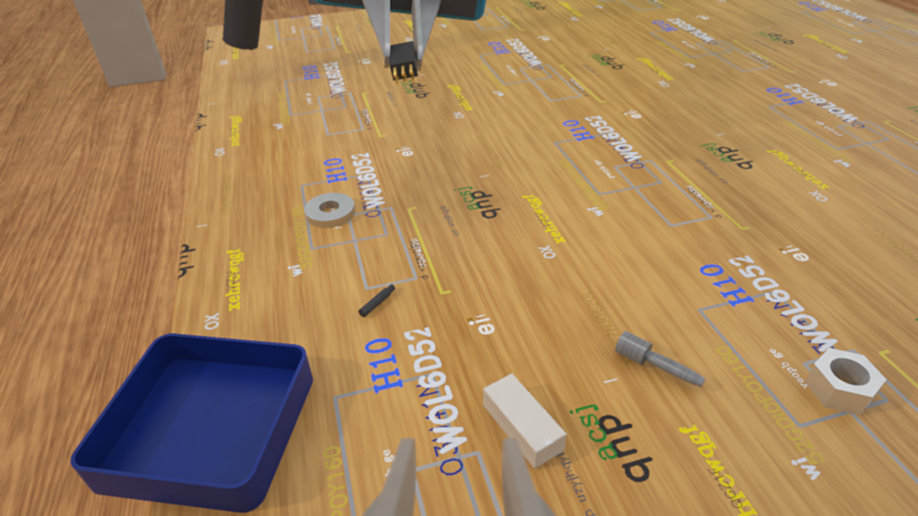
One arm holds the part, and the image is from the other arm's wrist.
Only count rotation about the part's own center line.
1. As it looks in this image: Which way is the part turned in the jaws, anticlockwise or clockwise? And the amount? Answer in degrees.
17 degrees anticlockwise
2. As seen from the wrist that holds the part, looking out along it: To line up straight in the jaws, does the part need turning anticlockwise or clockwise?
Anticlockwise
